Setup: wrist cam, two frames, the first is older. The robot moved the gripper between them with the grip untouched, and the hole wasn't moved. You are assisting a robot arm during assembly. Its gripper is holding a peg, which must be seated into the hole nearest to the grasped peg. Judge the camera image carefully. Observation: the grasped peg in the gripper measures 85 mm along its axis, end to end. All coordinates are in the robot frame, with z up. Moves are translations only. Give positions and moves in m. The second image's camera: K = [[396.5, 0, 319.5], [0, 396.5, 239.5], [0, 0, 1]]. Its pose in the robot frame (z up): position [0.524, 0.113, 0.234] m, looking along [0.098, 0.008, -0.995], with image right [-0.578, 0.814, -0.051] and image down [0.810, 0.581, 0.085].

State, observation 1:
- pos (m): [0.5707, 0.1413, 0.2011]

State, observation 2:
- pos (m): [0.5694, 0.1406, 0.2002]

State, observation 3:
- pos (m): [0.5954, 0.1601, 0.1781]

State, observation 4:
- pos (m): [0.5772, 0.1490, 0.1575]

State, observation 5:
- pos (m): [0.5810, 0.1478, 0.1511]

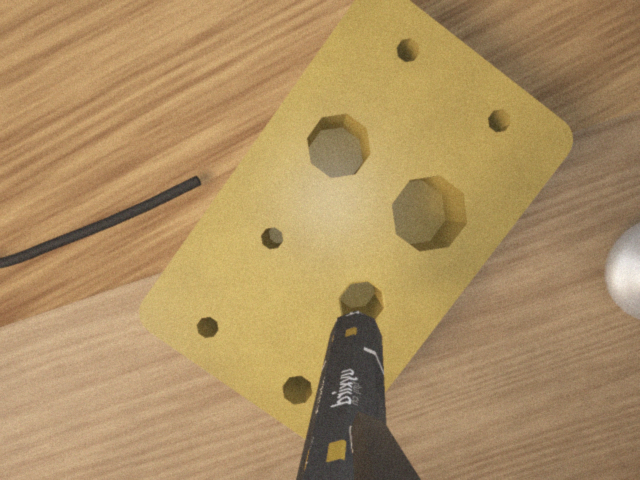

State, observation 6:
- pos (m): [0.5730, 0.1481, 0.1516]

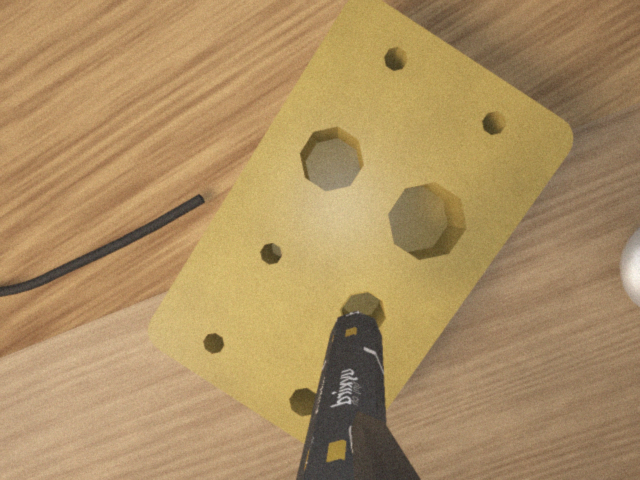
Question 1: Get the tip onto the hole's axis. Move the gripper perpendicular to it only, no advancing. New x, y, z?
[0.5724, 0.1544, 0.1516]
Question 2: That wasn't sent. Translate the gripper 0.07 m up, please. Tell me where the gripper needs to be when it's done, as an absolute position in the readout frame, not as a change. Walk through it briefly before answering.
Now at [0.5730, 0.1481, 0.1516]
Move by [0.0000, 0.0000, 0.0700]
x: 0.5730 + 0.0000 = 0.5730
y: 0.1481 + 0.0000 = 0.1481
z: 0.1516 + 0.0700 = 0.2216
=> [0.5730, 0.1481, 0.2216]
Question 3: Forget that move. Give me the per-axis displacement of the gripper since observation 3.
[-0.0224, -0.0120, -0.0265]
